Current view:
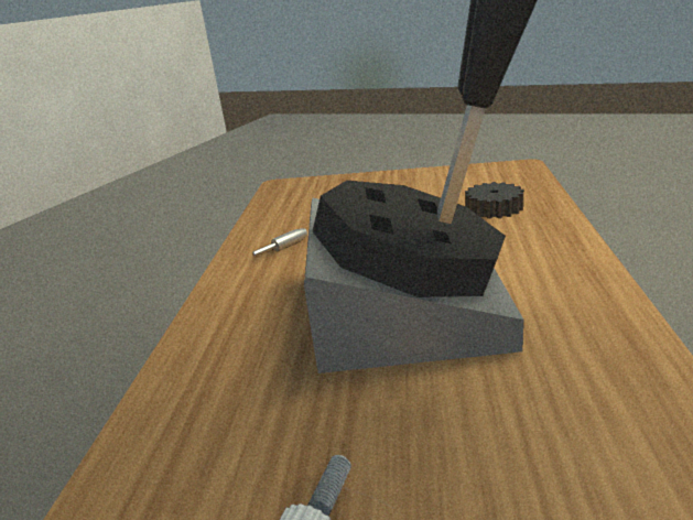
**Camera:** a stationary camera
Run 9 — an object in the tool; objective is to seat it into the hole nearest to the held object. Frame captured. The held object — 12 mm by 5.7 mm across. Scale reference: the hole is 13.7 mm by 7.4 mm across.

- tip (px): [444, 217]
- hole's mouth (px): [441, 236]
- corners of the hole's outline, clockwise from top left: [431, 229], [446, 232], [451, 244], [436, 241]
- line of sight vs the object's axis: 68°
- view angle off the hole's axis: 70°
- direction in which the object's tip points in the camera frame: [-0.18, 0.85, 0.49]
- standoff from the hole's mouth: 9.7 mm
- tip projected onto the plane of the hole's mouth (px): [437, 235]

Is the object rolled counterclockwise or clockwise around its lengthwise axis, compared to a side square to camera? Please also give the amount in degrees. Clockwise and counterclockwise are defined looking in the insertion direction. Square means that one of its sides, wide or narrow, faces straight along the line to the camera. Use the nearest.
counterclockwise, 10°

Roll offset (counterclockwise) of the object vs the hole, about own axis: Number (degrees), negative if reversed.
-5

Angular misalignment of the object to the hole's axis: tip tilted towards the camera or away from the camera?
away

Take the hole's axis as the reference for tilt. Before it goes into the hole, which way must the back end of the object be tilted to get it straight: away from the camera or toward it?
The back end must be tilted 4° away from the camera.

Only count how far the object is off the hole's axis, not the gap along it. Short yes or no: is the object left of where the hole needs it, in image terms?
Yes

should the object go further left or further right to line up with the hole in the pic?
further right

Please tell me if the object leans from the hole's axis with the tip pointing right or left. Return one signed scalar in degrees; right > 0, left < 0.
2
